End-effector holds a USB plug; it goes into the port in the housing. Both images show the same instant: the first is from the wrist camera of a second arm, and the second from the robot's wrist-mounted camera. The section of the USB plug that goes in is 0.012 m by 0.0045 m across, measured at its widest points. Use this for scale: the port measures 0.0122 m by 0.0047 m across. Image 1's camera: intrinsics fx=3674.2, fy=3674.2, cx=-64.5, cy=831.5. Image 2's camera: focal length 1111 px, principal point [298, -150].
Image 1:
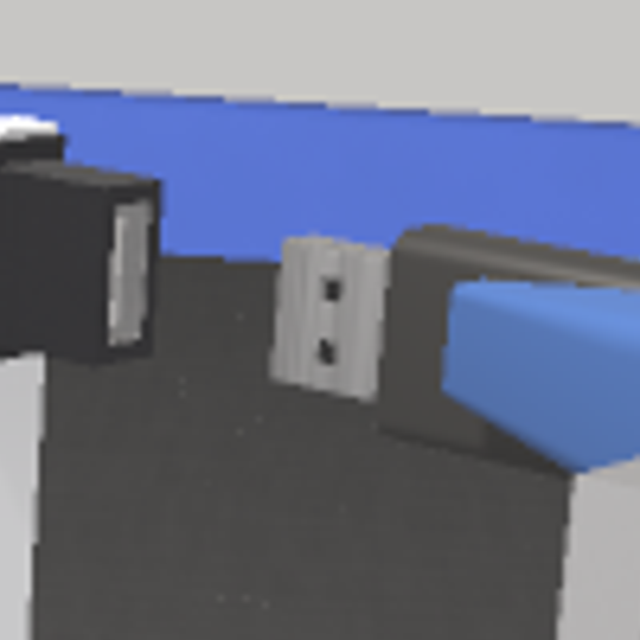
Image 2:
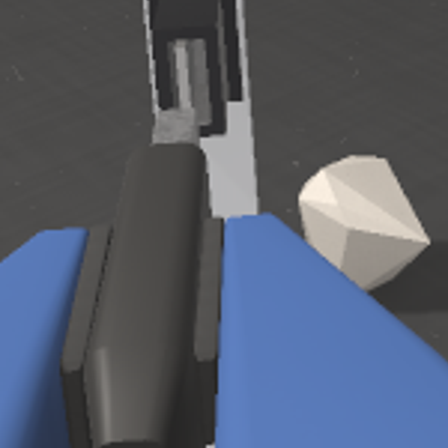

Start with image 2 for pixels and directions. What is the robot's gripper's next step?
It's lined up and straight, so guide it straight in.
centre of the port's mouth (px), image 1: [128, 273]
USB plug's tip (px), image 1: [291, 306]
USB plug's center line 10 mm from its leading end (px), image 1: [387, 326]
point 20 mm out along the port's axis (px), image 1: [313, 310]
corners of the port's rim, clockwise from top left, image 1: [116, 206], [150, 201], [140, 339], [107, 345]
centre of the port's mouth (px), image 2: [189, 83]
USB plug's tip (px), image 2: [181, 155]
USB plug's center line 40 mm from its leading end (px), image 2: [147, 420]
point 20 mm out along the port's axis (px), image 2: [180, 165]
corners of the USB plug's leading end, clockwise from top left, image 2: [156, 109], [196, 106], [205, 199], [166, 202]
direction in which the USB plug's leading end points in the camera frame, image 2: [-0.03, -0.27, 0.96]
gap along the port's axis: 17.6 mm
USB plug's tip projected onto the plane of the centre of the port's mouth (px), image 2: [189, 83]
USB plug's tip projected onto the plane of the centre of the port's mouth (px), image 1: [128, 274]
